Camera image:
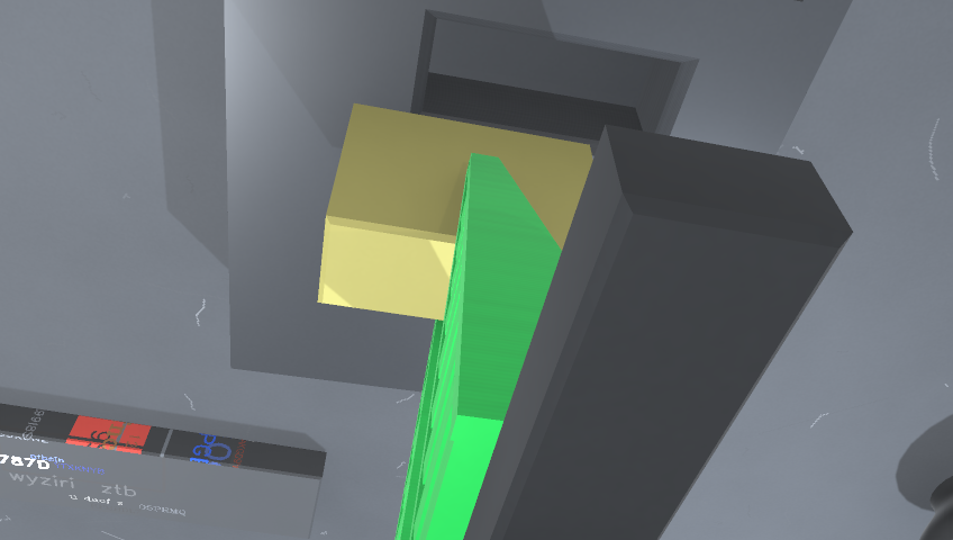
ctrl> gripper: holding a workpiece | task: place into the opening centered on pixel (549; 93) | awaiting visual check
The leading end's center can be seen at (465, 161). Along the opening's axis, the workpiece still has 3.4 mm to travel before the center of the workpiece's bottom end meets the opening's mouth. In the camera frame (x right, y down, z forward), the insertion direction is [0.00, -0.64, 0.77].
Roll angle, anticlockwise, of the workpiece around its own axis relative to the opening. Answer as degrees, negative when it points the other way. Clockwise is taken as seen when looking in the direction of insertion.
-1
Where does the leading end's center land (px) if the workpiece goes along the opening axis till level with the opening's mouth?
(465, 151)
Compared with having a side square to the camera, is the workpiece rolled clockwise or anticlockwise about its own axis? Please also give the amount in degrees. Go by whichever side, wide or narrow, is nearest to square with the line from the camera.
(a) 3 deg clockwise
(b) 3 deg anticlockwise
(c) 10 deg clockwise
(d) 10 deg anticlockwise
c
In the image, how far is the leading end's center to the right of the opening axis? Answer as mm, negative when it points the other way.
-14.7
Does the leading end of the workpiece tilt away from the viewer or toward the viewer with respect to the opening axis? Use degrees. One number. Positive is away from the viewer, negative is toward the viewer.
0
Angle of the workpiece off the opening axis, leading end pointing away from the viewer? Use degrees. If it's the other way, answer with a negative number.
0
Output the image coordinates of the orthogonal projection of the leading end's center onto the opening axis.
(551, 103)
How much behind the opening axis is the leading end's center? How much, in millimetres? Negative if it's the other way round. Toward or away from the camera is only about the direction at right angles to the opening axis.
10.0
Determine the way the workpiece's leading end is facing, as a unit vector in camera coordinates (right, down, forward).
[0.00, -0.64, 0.77]
